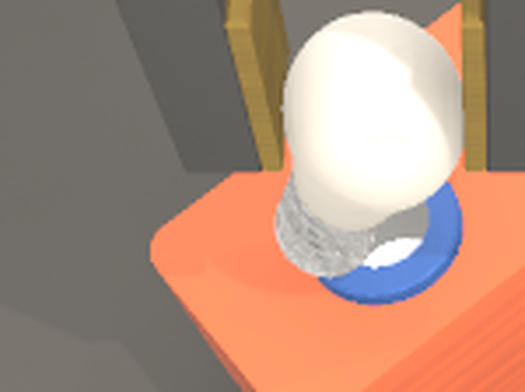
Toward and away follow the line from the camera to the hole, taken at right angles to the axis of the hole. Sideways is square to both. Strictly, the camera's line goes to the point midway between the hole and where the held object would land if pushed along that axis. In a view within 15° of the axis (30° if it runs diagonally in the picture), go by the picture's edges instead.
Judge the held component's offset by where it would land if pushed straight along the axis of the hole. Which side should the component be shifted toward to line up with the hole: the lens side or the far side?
the far side
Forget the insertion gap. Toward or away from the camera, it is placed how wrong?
Too much toward the camera
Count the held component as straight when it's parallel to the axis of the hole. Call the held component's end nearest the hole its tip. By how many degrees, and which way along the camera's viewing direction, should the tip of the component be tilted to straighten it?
17° toward the camera
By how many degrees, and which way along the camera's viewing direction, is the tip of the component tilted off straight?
17° away from the camera
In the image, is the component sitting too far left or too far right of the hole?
Left
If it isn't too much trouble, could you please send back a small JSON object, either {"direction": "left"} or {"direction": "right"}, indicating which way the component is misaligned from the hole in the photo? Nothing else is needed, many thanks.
{"direction": "left"}
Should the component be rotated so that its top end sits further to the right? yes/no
no
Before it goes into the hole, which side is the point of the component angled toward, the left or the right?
It's angled toward the left.
